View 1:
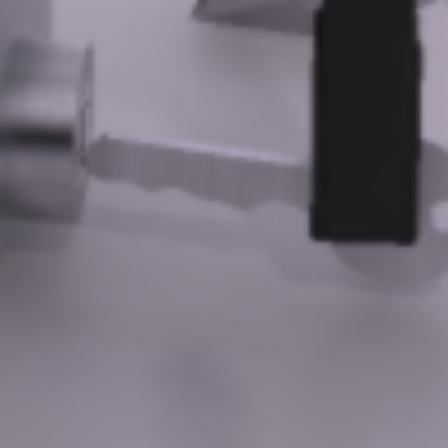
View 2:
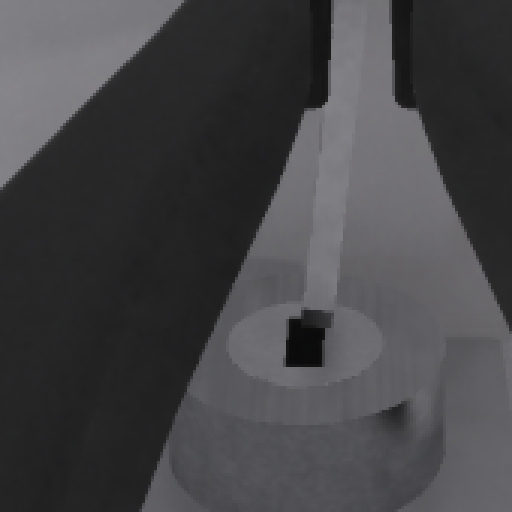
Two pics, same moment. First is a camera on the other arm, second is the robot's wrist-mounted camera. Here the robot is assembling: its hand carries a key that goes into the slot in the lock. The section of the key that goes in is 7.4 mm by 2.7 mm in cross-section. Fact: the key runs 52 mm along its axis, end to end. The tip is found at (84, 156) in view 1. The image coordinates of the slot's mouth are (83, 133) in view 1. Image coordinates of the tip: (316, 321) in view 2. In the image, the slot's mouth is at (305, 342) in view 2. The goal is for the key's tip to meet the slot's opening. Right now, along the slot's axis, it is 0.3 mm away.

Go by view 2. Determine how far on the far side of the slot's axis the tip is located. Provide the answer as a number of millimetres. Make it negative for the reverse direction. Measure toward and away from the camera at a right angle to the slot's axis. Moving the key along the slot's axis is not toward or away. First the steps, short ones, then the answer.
View 2: tip at (316, 321), slot at (305, 342)
View 1: tip at (84, 156), slot at (83, 133)
Let g be the gap along the axis, d the offset away from view 2's camera, and s the offset to the right in view 2
s ≈ 1.0 mm
In view 2 it looks 1.8 mm out along the axis: 0.86 g + 0.52 d = 1.8
In view 1 it looks 3.0 mm across the axis (down is positive): 0.92 d + 0.4 s = 3.0
Solving: g = 0.4 mm, d = 2.8 mm
Answer: 2.8
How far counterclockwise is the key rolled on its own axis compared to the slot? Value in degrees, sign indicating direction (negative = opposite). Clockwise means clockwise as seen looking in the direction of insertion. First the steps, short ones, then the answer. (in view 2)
Across its tip, its midline runs from (301, 319) to (331, 322)
Matched to the slot, that would run from (301, 319) to (331, 322)
So it's rolled about 0°
Answer: 0
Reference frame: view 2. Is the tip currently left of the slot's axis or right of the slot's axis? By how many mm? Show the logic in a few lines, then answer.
Tip at (316, 321), slot at (305, 342)
Gap along the axis ≈ 0.3 mm
Pushed straight in, it lands at (316, 324)
Its miss has a component of 11.2 px right
Scale that way ≈ 11.58 px/mm
Offset = 11.2 / 11.58 = 1.0 mm
Answer: Right, 1.0 mm
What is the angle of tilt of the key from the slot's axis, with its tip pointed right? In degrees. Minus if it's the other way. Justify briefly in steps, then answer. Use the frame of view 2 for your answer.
Tip at (316, 321)
20 mm back along its center line: (339, 106)
If it were straight, that would be at (314, 108)
The difference has a component of 25.2 px right
At about 11.85 px/mm, that's 25.2 / 11.85 = 2.1 mm
Its tail end leans asin(2.1 / 20) = 6° that way, so its tip points left
Answer: -6
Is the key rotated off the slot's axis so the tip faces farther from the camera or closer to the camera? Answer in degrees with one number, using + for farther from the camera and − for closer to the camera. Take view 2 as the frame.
-2
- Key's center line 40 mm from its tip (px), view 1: (386, 202)
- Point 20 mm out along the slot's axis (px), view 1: (234, 143)
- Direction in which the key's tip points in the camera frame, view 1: [-0.98, -0.12, 0.16]
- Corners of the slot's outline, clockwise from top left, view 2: (288, 318), (325, 318), (323, 368), (284, 368)
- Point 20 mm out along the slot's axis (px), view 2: (303, 126)
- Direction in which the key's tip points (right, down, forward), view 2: [-0.10, 0.97, 0.22]
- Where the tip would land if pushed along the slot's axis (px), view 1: (82, 156)
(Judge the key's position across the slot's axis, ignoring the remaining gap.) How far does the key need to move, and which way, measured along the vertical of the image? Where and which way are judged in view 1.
3.0 mm toward the top
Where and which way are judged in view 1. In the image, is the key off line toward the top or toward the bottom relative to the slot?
Toward the bottom
